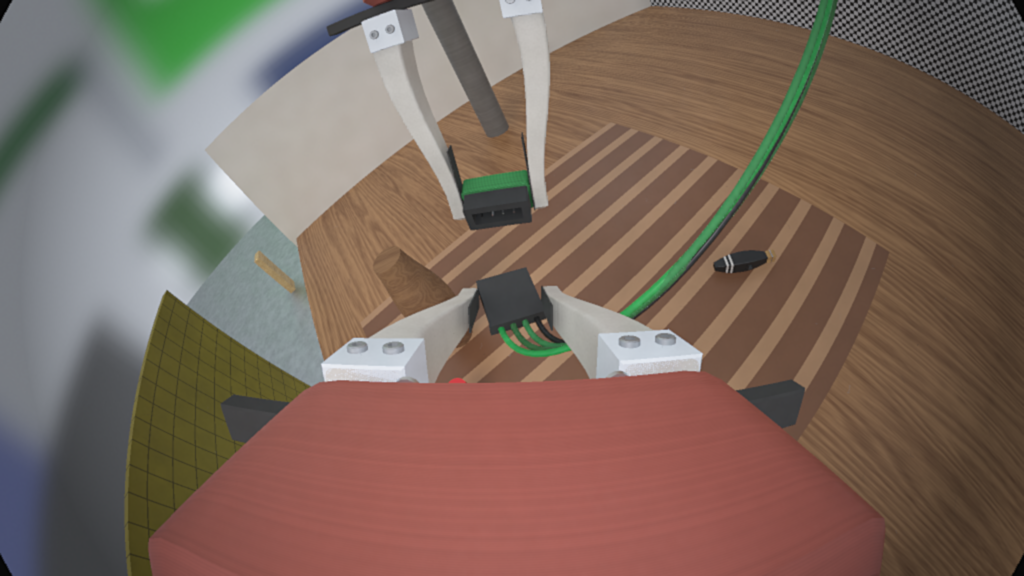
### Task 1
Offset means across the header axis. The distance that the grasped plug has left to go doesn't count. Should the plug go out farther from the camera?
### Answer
No
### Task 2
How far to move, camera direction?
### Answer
12 mm toward the camera.
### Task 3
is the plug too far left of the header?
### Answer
no
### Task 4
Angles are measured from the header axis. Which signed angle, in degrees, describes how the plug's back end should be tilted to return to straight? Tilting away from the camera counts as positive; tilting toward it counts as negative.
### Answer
+3°
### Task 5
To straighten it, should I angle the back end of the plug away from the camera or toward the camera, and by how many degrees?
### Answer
Away from the camera, 3 degrees
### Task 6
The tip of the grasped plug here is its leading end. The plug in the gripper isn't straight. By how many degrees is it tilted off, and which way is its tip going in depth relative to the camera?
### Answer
3°, tip away from the camera
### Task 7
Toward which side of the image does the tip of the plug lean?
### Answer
Left
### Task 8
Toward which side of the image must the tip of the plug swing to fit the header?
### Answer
Right
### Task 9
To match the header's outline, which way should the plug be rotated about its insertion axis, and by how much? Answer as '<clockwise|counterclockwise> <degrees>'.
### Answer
counterclockwise 10
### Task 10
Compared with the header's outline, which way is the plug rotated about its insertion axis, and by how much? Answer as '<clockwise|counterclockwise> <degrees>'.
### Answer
clockwise 10
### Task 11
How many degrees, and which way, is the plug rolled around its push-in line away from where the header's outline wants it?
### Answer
10° clockwise.
